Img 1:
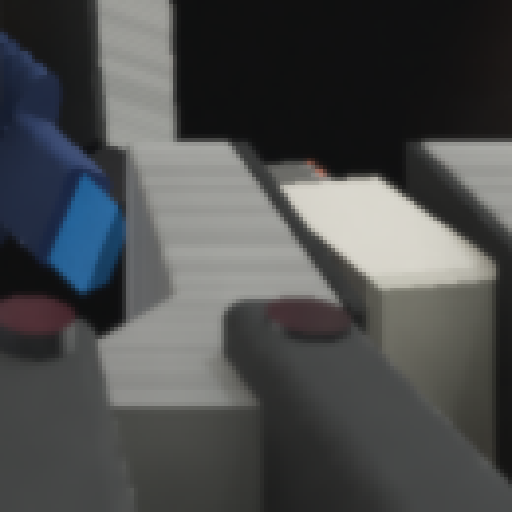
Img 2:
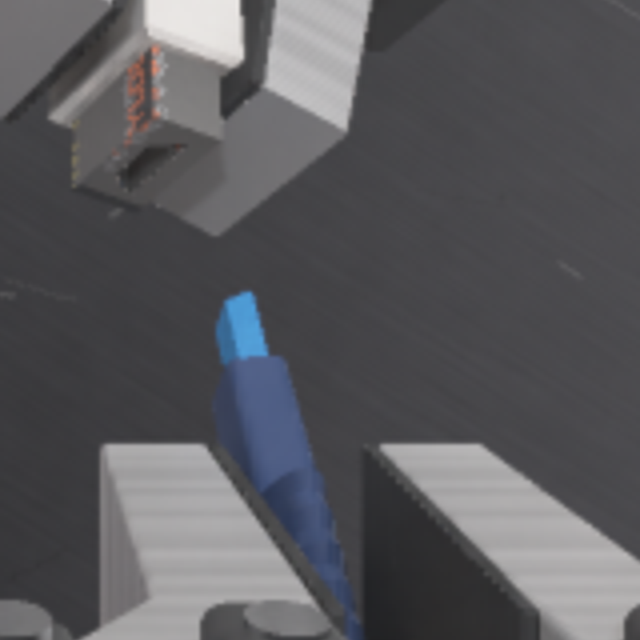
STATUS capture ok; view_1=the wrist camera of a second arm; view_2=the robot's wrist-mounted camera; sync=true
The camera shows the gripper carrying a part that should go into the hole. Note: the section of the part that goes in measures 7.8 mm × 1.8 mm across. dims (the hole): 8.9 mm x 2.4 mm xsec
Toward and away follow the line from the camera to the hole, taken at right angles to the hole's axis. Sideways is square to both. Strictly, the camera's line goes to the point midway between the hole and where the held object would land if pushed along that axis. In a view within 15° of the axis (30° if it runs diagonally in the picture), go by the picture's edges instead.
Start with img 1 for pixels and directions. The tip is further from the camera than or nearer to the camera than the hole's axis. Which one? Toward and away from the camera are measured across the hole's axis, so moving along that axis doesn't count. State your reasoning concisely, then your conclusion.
Img 1: tip at (109, 252), hole at (271, 249)
Img 2: tip at (231, 314), hole at (144, 166)
Let g be the gap along the axis, d the offset away from img 1's camera, and s the offset downward in img 1
s ≈ 9.3 mm
In img 1 it looks 9.3 mm out along the axis: 0.55 g - 0.83 d + 0.05 s = 9.3
In img 2 it looks 11.9 mm out along the axis: 0.83 g + 0.13 d + 0.54 s = 11.9
Solving: g = 9.0 mm, d = -4.7 mm
Final answer: nearer
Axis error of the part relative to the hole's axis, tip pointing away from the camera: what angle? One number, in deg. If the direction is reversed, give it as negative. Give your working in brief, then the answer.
Tip at (109, 252)
10 mm back along its center line: (53, 199)
If it were straight, that would be at (68, 206)
The difference has a component of 16.8 px nearer to the camera
At about 10.74 px/mm, that's 16.8 / 10.74 = 1.6 mm
Its tail end leans asin(1.6 / 10) = 9° that way, so its tip points further from the camera
Final answer: 9
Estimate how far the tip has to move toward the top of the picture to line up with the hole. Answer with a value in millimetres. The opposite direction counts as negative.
9.3
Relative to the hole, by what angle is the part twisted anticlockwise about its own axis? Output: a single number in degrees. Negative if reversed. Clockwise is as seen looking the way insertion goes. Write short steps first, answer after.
Across its tip, its midline runs from (93, 294) to (126, 210)
Matched to the hole, that would run from (108, 295) to (111, 209)
So it's rolled about 23° anticlockwise
Final answer: 23
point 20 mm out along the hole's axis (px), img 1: (170, 158)
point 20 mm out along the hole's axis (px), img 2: (148, 388)
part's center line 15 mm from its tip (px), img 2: (273, 491)
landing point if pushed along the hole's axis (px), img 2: (226, 219)
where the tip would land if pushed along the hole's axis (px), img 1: (152, 299)
